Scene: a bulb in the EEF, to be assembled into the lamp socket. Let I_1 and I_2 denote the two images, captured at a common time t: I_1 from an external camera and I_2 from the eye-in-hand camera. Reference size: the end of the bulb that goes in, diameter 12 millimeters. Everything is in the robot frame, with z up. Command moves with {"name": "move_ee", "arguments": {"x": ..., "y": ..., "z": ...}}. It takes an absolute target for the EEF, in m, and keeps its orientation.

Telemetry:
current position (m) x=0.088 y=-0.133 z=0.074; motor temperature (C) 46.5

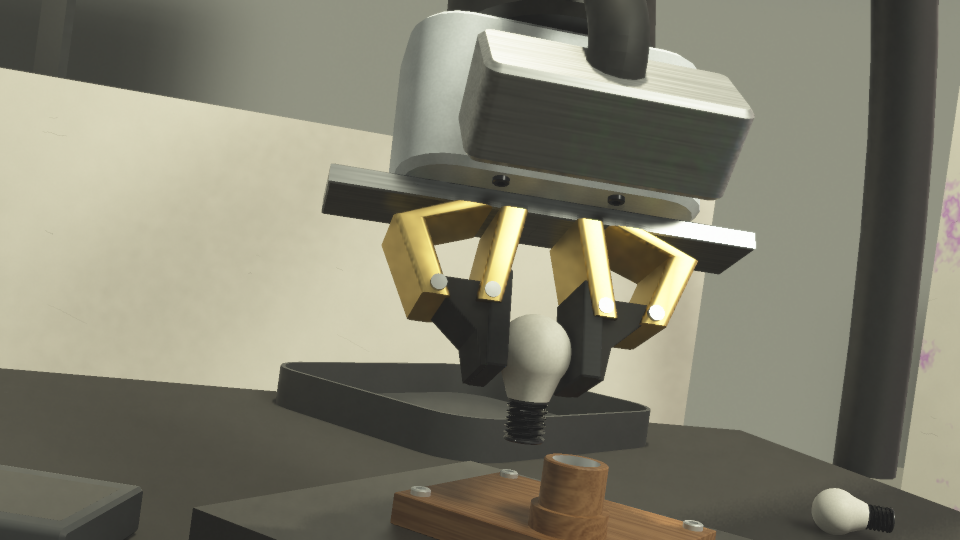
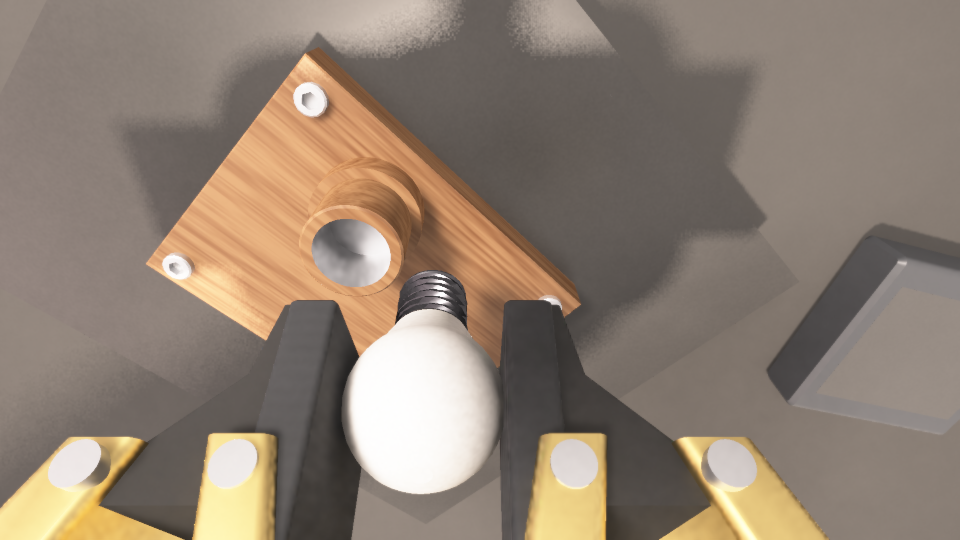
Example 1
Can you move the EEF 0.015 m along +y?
{"name": "move_ee", "arguments": {"x": 0.088, "y": -0.118, "z": 0.074}}

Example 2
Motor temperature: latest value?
46.5 C
